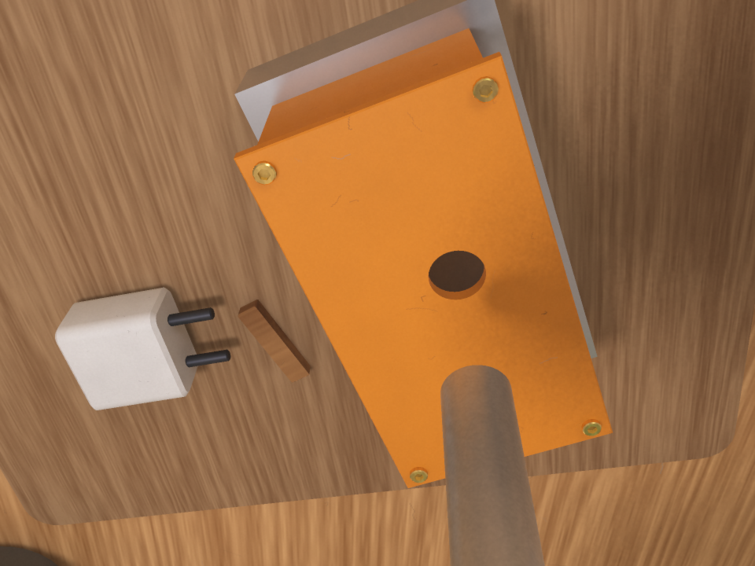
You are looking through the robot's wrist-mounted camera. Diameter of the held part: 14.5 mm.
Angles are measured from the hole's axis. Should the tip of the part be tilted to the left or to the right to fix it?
The tip should be tilted to the left.
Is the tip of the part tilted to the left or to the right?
The tip is tilted to the right.
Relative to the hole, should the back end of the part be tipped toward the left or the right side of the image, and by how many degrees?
Toward the right side, 2 degrees
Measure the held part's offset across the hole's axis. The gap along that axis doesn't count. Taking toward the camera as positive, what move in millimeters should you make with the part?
0.8 mm
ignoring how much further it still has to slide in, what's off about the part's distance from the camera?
it's too far
